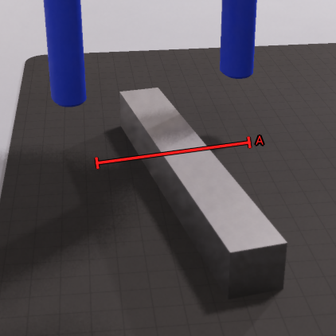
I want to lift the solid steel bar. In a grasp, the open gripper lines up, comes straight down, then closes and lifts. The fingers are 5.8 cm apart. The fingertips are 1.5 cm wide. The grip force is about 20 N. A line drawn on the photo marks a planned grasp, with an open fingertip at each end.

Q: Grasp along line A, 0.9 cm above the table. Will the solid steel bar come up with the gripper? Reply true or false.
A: true
